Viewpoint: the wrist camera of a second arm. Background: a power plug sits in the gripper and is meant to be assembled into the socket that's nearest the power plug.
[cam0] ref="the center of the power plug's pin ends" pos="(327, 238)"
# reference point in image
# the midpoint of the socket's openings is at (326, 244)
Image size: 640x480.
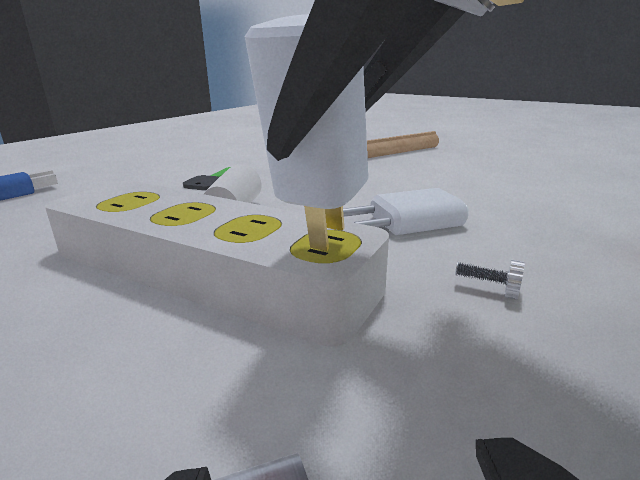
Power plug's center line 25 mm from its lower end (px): (320, 171)
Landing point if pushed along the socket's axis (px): (327, 248)
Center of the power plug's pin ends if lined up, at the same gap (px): (326, 235)
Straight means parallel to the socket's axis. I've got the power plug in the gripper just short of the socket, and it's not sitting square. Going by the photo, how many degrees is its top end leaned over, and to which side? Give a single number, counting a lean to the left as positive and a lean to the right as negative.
5°
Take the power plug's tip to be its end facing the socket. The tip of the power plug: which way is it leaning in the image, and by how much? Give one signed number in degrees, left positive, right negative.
-5°
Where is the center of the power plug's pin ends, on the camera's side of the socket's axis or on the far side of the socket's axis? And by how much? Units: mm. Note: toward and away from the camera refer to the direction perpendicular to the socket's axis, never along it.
2.7 mm to the camera's side
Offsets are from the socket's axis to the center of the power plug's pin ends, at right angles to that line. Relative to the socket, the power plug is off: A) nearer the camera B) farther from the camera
A
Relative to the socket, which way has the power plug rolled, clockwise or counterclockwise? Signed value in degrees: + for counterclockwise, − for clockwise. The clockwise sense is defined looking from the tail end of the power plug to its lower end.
1
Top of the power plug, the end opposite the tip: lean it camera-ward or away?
Away
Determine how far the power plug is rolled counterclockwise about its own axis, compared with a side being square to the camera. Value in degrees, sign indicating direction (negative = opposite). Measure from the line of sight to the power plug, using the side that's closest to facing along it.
-29
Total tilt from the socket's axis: 10°
